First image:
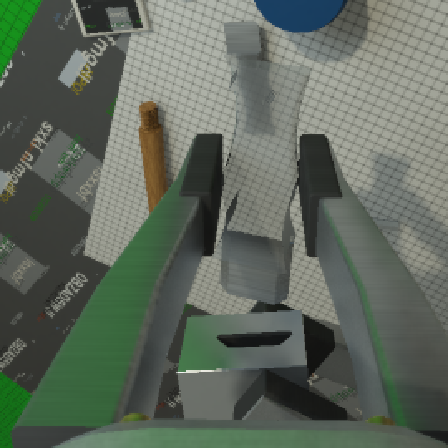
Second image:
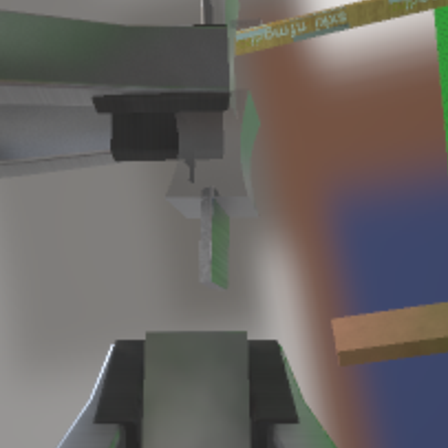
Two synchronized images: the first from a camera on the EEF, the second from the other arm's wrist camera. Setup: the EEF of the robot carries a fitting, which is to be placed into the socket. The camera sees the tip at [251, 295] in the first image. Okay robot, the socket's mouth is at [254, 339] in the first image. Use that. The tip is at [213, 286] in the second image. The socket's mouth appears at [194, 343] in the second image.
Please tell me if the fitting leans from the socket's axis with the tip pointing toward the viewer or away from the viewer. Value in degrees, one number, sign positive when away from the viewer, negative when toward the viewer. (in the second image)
+9
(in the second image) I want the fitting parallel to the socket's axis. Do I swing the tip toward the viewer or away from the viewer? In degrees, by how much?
toward, 9°
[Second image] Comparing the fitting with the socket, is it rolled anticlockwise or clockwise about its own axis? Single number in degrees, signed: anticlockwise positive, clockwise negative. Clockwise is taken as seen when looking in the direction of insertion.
-12
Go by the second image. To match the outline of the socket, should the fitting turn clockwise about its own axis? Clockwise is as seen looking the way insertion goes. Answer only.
no
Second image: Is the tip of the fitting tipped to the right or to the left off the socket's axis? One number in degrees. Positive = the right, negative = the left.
-2
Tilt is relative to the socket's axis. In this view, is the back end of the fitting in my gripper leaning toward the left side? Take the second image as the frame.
No
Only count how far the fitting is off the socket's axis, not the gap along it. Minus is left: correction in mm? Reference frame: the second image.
-5.3 mm
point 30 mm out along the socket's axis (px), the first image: [248, 276]
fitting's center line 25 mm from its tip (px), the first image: [256, 241]
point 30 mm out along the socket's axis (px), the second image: [194, 240]
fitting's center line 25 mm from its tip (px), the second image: [215, 201]
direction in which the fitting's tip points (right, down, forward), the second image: [-0.03, 0.98, -0.20]
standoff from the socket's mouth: 16.2 mm
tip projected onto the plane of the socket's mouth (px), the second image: [213, 343]
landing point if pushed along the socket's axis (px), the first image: [255, 328]
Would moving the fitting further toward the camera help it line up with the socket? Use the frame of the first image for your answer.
Yes
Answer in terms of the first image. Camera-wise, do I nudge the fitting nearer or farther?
nearer
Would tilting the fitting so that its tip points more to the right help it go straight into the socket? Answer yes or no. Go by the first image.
yes
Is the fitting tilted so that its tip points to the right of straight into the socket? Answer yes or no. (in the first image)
no
